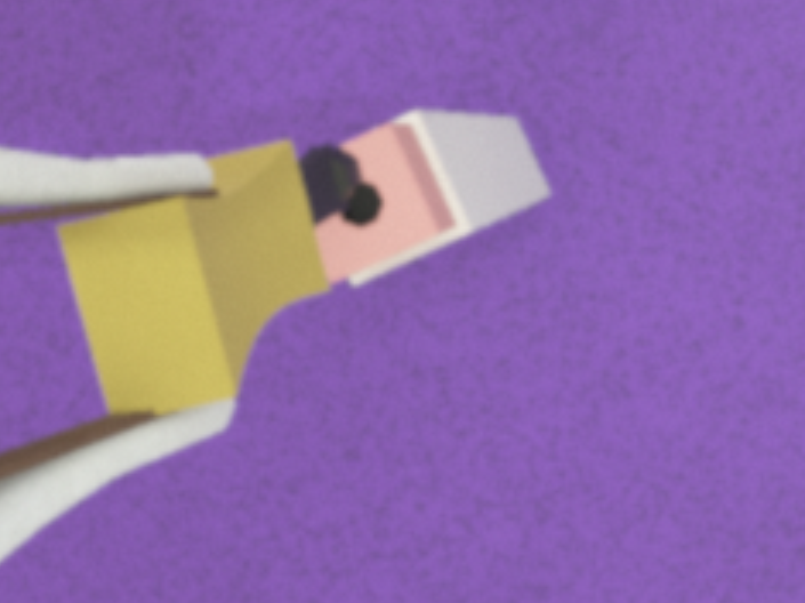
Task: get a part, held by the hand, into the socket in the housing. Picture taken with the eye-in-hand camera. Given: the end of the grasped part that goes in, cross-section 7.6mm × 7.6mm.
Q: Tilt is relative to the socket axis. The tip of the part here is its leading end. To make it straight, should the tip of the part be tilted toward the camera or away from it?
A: The tip should be tilted 2° toward the camera.
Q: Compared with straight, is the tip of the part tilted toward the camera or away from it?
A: The tip is tilted 2° away from the camera.
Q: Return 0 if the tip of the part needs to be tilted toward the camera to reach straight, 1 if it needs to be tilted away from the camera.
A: 0
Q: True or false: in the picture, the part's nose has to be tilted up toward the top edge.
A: False
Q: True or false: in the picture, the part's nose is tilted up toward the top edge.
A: True
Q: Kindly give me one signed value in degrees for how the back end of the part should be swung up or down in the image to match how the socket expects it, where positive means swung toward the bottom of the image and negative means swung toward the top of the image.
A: -8°
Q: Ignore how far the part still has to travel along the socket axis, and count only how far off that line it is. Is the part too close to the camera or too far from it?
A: Too close
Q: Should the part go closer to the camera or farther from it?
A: Farther
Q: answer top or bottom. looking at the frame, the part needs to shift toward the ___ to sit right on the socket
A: bottom
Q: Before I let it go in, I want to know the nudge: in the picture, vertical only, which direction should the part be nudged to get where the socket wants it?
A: Down
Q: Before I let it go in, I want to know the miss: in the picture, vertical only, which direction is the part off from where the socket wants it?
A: Up
